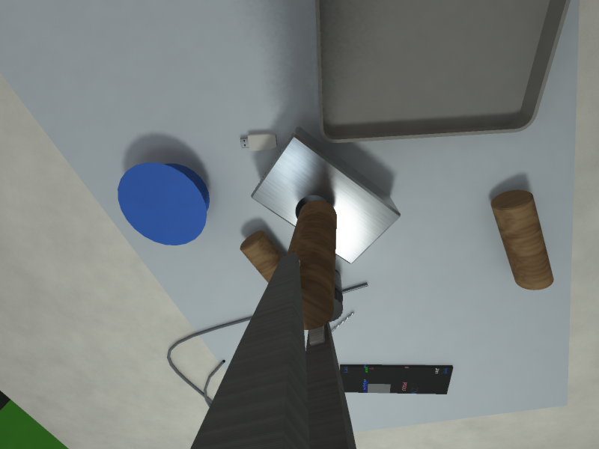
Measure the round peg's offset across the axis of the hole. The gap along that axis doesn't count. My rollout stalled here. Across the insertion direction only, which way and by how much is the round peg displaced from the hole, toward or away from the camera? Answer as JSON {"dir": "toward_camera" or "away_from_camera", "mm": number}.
{"dir": "toward_camera", "mm": 2}
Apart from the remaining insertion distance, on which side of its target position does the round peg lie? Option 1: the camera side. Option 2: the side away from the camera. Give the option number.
1
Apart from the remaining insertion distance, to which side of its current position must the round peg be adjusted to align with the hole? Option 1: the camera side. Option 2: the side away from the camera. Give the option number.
2
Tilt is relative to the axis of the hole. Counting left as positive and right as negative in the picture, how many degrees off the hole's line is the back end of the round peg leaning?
3°
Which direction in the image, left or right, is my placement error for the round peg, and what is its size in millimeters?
Right, 4 mm
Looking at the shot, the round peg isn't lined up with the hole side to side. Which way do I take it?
Left
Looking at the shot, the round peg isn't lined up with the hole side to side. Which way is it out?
Right
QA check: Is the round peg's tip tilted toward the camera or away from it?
The tip is tilted 2° toward the camera.
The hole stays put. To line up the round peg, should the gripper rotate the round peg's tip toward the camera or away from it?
Rotate the tip 2° away from the camera.
